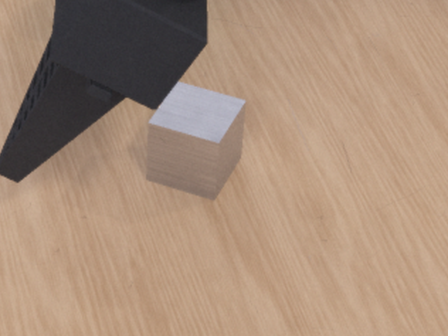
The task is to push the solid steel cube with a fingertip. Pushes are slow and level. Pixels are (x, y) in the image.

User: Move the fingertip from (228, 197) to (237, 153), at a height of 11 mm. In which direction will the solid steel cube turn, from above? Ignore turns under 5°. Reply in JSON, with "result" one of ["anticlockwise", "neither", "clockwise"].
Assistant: {"result": "anticlockwise"}

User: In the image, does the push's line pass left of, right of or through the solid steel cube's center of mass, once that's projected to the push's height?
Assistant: Right of it

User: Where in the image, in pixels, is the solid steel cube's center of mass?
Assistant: (195, 140)

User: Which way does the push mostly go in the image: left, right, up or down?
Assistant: up
